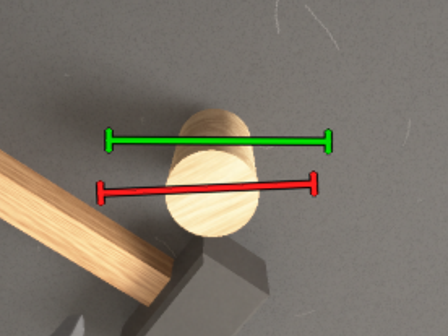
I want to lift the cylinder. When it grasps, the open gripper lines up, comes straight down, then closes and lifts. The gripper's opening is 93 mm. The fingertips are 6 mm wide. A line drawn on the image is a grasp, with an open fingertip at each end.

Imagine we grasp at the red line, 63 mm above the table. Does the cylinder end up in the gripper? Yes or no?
Yes
